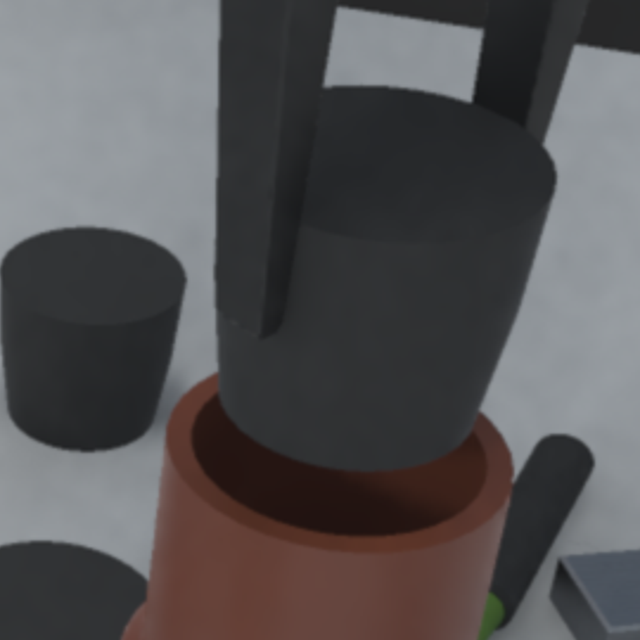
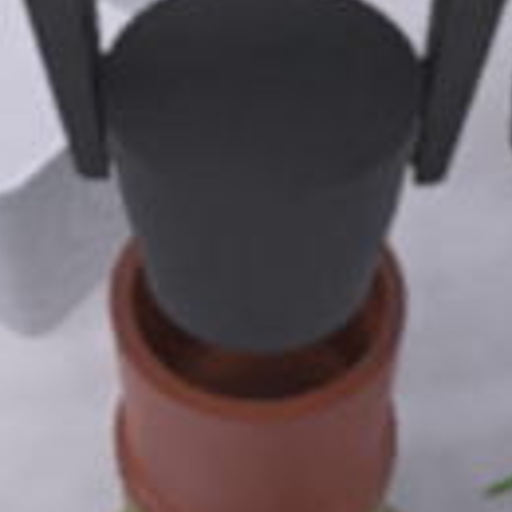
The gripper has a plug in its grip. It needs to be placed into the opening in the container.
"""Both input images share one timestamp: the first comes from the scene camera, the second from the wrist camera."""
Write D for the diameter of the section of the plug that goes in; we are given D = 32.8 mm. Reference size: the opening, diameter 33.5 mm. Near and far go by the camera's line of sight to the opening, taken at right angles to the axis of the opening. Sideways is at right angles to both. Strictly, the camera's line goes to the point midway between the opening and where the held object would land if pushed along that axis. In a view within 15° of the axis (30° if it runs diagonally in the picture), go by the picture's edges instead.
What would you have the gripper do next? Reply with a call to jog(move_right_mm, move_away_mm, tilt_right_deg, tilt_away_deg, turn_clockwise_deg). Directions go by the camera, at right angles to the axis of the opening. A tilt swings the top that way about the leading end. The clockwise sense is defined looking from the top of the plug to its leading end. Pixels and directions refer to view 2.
jog(-0.1, -0.1, 0, 0, 0)

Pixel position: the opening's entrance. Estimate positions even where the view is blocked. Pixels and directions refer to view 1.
[336, 448]

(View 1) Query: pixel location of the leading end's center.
[345, 397]

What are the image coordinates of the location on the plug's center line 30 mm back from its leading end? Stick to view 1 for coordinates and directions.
[383, 171]

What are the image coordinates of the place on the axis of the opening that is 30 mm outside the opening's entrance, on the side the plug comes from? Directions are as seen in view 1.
[374, 229]

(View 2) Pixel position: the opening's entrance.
[258, 292]

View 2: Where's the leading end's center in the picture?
[259, 257]

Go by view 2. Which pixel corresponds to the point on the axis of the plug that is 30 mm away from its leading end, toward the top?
[262, 84]

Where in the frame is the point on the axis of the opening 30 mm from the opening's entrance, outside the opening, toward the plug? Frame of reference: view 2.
[260, 132]

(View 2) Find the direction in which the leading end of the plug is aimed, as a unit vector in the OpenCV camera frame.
[-0.01, 0.63, 0.78]

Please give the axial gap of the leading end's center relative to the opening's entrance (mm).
7.2 mm

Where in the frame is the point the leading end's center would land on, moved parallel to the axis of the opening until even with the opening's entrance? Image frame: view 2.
[259, 291]

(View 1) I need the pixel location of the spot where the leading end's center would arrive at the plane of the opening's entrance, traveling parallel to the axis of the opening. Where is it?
[336, 447]

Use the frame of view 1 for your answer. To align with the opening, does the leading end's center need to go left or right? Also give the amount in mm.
0.0 mm
